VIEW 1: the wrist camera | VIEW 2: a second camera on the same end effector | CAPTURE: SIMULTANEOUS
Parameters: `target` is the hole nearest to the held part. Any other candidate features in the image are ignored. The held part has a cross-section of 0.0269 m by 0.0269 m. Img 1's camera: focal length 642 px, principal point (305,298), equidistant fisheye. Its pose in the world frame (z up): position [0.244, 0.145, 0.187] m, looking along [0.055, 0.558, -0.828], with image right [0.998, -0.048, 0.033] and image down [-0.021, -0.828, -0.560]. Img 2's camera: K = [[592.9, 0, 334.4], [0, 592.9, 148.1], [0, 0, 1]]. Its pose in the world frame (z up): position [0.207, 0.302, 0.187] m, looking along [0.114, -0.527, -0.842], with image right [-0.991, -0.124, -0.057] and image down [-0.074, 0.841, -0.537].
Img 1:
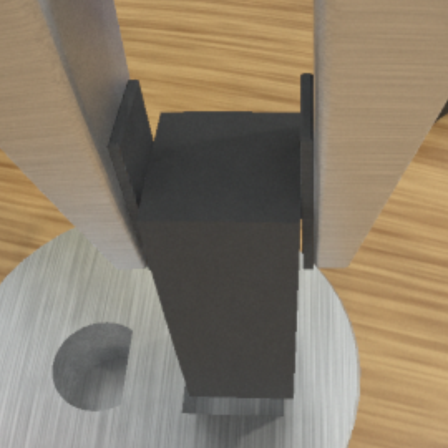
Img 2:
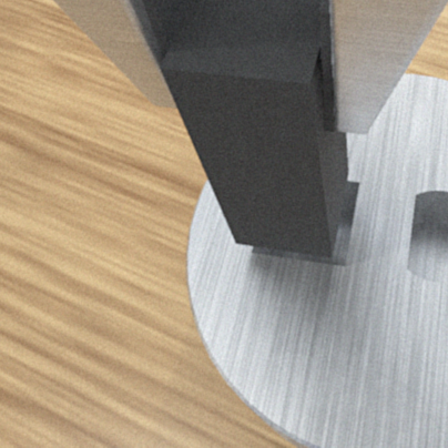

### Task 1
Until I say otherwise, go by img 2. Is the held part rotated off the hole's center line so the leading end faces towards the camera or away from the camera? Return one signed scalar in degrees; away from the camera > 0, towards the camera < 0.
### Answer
-2
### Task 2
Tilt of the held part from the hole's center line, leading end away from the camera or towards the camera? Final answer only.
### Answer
Towards
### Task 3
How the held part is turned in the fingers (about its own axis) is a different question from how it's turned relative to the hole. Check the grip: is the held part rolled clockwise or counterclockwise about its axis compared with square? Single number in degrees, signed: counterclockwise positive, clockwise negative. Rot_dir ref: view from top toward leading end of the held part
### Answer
0
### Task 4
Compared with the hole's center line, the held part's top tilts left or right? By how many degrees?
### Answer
Right, 1°
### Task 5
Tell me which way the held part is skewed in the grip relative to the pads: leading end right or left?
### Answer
Right
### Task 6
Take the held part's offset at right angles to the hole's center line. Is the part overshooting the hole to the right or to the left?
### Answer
left
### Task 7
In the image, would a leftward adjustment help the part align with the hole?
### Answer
No
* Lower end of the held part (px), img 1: (243,351)
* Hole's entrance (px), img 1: (235,369)
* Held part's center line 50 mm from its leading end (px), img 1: (231,235)
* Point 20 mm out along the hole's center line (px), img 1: (230,332)
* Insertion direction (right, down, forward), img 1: [-0.03, 0.56, 0.83]
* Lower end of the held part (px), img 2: (294,207)
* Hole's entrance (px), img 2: (307,216)
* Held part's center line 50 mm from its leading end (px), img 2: (269,94)
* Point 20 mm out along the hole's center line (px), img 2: (300,183)
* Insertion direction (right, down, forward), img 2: [0.06, 0.54, 0.84]
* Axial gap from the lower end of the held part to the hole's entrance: 7.9 mm
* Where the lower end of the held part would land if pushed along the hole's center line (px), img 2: (297,219)
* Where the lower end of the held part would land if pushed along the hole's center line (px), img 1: (245,365)
